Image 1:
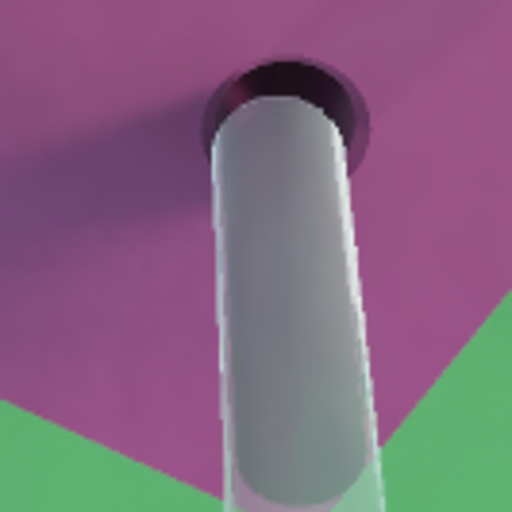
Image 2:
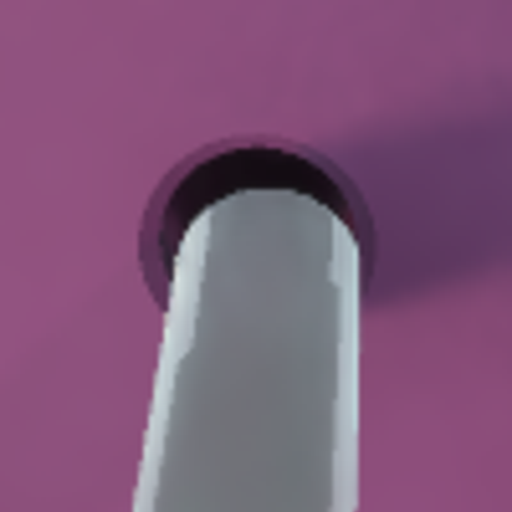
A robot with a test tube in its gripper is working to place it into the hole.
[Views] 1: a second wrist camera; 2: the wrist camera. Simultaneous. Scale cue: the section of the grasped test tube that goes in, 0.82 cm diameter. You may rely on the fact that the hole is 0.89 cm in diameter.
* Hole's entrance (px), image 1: (286, 131)
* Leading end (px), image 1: (277, 148)
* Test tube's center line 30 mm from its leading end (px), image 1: (300, 448)
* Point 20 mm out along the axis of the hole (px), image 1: (301, 317)
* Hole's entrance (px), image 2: (257, 248)
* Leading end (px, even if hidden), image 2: (269, 268)
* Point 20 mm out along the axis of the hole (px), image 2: (236, 430)
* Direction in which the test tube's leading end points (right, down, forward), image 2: [0.05, -0.46, 0.89]
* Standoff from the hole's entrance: 2 mm
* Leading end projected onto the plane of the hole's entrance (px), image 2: (271, 251)
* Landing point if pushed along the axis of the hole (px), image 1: (275, 130)
